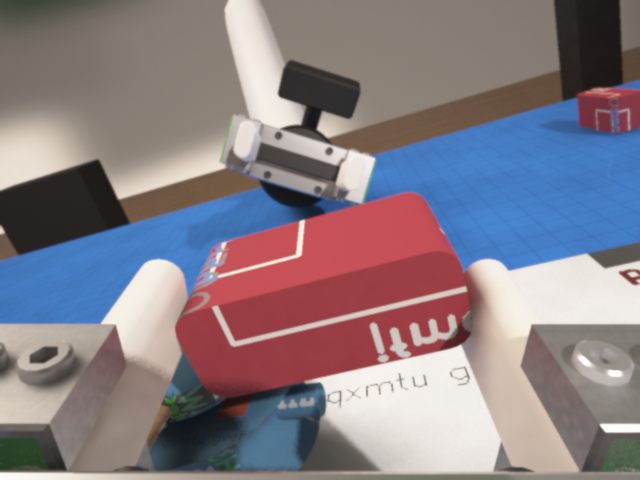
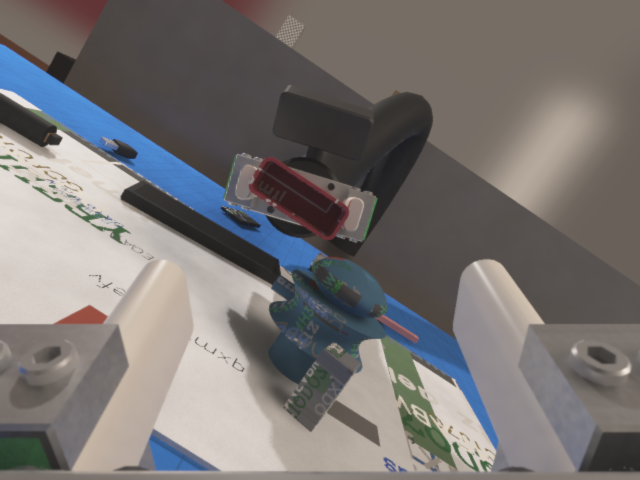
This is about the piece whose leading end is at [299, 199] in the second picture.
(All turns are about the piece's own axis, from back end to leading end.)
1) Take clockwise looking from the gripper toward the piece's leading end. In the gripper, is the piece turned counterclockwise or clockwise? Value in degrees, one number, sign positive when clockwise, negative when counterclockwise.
-16
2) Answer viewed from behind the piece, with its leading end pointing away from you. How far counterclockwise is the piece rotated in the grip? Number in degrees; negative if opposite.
16
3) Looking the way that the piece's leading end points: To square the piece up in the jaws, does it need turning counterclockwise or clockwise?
clockwise
